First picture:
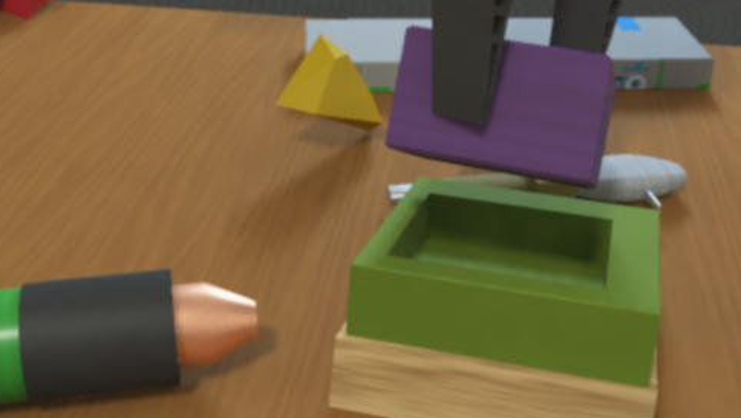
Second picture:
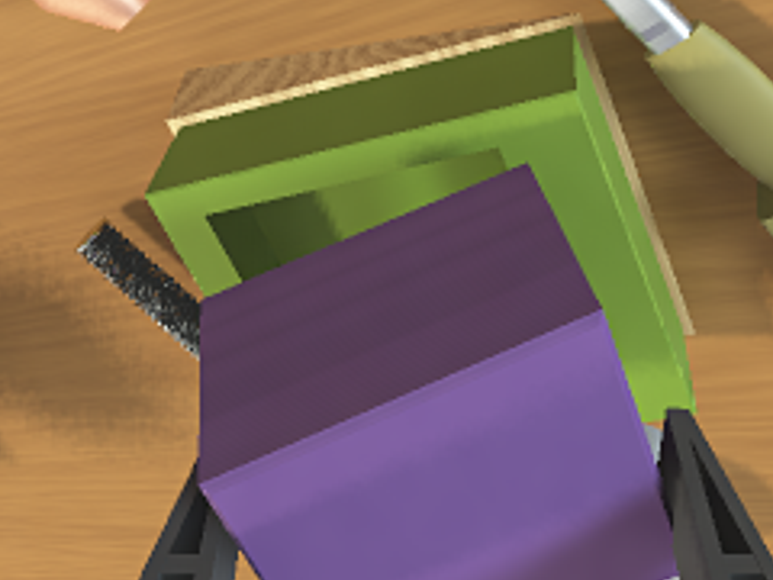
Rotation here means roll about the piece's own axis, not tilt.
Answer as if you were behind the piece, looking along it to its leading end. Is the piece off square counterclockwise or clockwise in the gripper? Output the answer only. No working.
Counterclockwise

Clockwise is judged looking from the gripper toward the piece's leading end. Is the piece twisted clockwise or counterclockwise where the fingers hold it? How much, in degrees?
Counterclockwise, 18.8 degrees

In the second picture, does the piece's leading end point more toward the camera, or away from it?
Away
